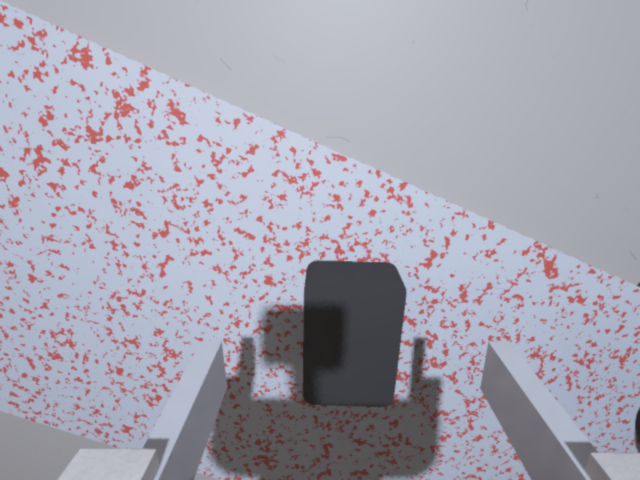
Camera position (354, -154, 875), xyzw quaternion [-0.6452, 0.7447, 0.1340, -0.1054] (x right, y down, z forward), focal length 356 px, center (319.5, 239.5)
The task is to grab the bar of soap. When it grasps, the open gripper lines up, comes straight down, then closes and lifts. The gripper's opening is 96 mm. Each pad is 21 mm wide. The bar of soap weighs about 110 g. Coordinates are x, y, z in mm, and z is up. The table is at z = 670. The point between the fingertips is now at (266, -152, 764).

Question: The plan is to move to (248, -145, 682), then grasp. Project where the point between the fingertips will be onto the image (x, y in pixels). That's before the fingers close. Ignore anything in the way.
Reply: (335, 298)

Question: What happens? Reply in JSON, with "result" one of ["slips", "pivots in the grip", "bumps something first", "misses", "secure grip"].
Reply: {"result": "secure grip"}

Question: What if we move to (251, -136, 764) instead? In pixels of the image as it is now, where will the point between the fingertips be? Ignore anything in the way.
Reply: (317, 396)

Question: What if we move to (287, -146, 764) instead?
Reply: (329, 314)
